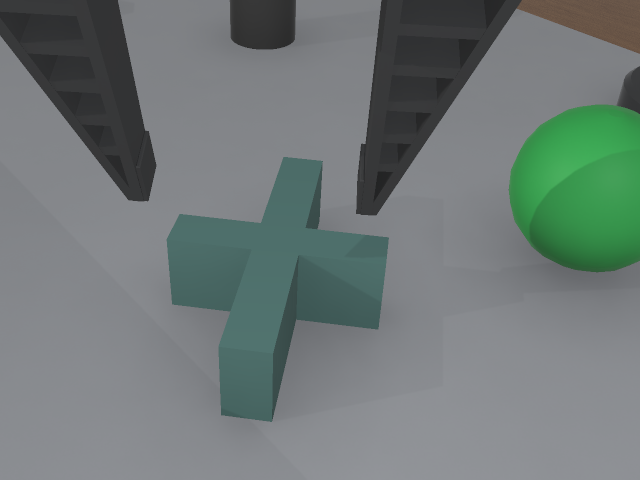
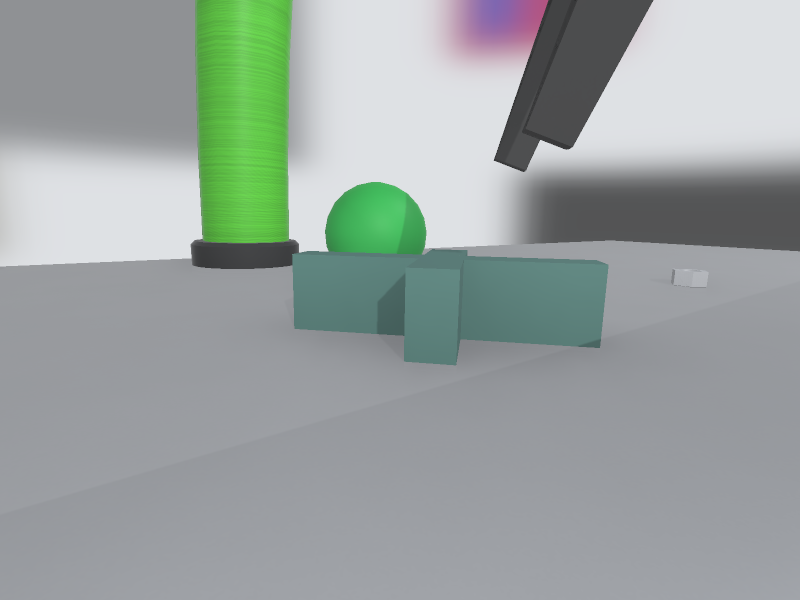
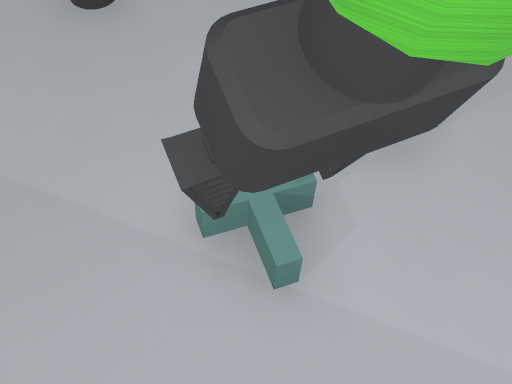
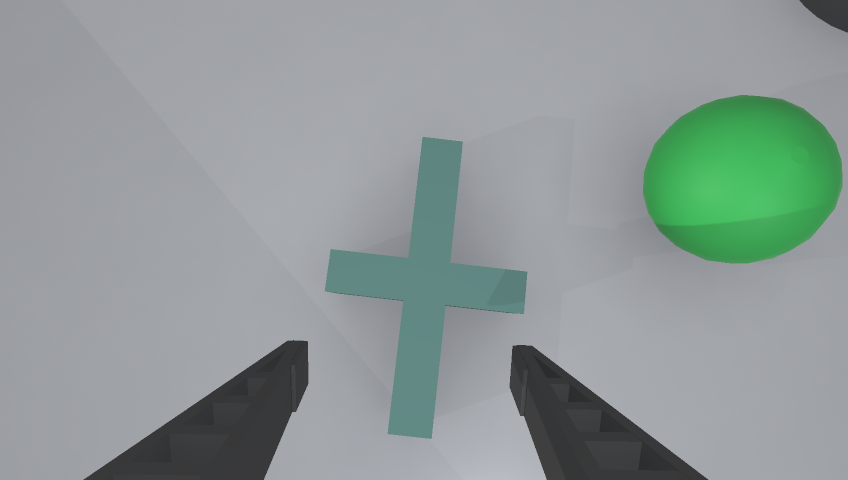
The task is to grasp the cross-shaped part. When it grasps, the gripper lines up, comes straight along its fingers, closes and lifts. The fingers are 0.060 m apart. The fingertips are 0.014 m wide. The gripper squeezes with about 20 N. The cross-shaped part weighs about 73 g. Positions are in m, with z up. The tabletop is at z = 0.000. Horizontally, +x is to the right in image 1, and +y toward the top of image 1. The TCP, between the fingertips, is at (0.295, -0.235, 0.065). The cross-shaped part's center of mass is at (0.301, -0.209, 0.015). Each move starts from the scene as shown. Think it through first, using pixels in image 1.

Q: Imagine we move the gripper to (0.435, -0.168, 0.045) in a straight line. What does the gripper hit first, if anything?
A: Path of the gripper's tip: (254, 189) to (634, 155)
Height above the table: 0.065 m to 0.045 m
After 0.093 m, a finger hits the ball at (603, 158).
Answer: The ball

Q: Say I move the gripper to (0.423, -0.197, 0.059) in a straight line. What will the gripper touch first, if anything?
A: Path of the gripper's tip: (254, 189) to (636, 162)
Height above the table: 0.065 m to 0.059 m
Nothing is in the way.
Answer: Nothing

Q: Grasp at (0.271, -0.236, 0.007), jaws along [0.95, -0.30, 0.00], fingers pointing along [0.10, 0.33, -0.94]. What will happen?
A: Open fingertips: (104, 315) and (267, 357)
Their height above the table: 0.007 m
Way in: a finger hits the cross-shaped part at (264, 341).
Answer: A finger hits the cross-shaped part on the way in.

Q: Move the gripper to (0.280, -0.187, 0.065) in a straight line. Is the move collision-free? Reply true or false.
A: Path of the gripper's tip: (254, 189) to (221, 113)
Height above the table: 0.065 m to 0.065 m
Nothing is in the way.
Answer: true

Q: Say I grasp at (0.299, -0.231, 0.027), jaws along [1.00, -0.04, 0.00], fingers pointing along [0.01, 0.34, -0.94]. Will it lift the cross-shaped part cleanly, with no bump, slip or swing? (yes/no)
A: Open fingertips: (178, 278) and (361, 289)
Their height above the table: 0.027 m
Way in: clear.
The fingers overlap it by 0.005 m from their tips.
Width at the pads: 0.016 m
Once gripped, the pads press on it head-on.
Weight: about 73 g
Center of mass: (278, 271)
The pads can hold that.
Answer: yes

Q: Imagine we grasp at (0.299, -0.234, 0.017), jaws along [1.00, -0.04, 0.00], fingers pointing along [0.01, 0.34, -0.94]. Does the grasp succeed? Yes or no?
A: Open fingertips: (177, 308) and (358, 319)
Their height above the table: 0.017 m
Way in: clear.
The fingers overlap it by 0.016 m from their tips.
Width at the pads: 0.016 m
Once gripped, the pads press on it head-on.
Weight: about 73 g
Center of mass: (278, 271)
The pads can hold that.
Answer: Yes

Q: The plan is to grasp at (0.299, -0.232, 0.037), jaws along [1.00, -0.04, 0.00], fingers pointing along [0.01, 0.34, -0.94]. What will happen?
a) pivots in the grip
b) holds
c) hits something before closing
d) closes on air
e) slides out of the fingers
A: Open fingertips: (175, 254) and (364, 265)
Their height above the table: 0.037 m
Way in: clear.
Between the pads: nothing. They close 0.006 m short of it.
Answer: d

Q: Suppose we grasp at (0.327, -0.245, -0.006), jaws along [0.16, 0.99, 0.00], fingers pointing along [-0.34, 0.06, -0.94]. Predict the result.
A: Open fingertips: (336, 458) and (359, 328)
Their height above the table: -0.006 m
Way in: a finger hits the cross-shaped part at (386, 255).
Answer: A finger hits the cross-shaped part on the way in.
